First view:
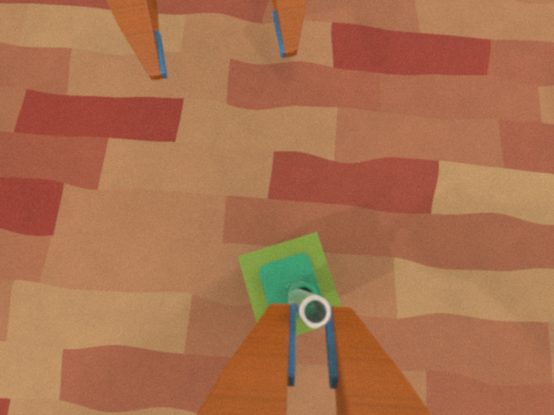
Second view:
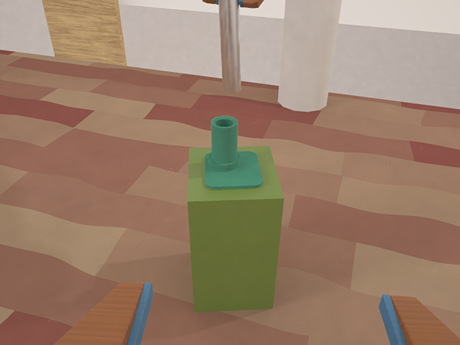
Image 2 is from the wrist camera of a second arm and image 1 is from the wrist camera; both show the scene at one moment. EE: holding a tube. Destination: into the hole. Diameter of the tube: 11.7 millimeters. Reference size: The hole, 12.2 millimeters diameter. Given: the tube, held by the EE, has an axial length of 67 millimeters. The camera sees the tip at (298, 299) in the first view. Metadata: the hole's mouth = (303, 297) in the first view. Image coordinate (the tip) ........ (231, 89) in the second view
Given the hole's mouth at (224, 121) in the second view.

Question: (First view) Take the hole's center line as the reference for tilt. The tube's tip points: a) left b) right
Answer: a
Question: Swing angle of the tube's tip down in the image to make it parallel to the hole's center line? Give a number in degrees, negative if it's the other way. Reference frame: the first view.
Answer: -1
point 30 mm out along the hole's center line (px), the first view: (307, 301)
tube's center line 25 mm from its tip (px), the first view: (303, 303)
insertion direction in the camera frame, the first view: [-0.01, 0.17, 0.98]
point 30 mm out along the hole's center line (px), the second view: (224, 79)
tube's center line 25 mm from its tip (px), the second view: (230, 50)
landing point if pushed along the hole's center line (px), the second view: (231, 122)
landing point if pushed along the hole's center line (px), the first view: (296, 296)
